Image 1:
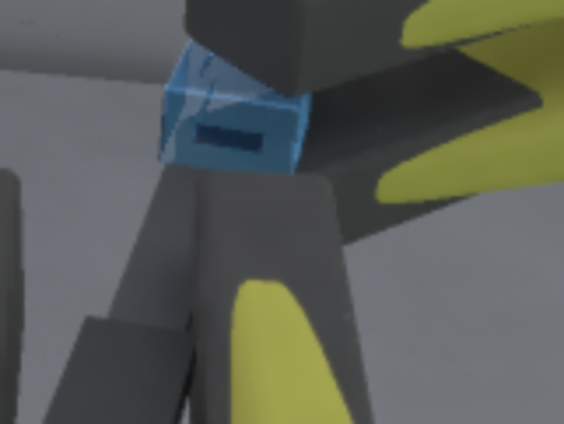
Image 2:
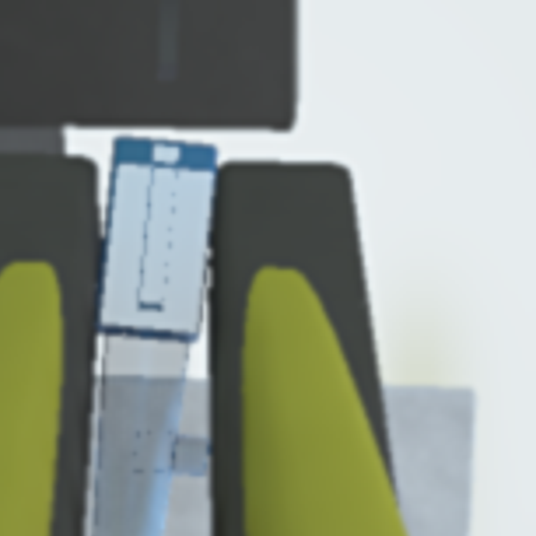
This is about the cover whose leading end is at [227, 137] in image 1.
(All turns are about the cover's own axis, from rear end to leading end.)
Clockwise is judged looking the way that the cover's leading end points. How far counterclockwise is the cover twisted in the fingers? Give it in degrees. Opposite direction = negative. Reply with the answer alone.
0

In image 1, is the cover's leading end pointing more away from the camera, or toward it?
toward
